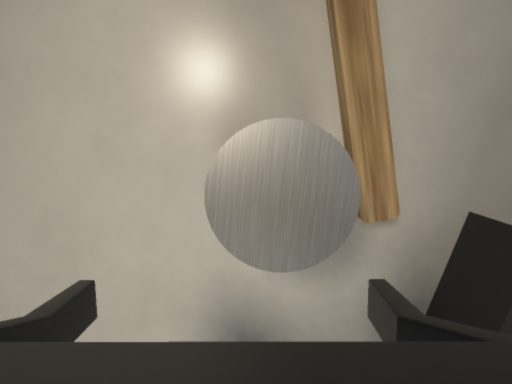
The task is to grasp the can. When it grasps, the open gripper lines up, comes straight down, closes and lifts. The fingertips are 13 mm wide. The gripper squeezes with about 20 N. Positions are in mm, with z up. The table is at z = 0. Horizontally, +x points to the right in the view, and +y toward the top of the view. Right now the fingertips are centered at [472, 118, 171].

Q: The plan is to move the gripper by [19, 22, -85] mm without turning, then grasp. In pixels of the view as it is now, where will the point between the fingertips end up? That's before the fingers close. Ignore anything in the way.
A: [279, 194]

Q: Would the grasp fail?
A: No

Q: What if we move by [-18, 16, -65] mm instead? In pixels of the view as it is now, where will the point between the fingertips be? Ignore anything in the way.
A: [204, 212]

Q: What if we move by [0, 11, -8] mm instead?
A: [232, 258]

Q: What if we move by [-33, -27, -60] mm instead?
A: [173, 301]
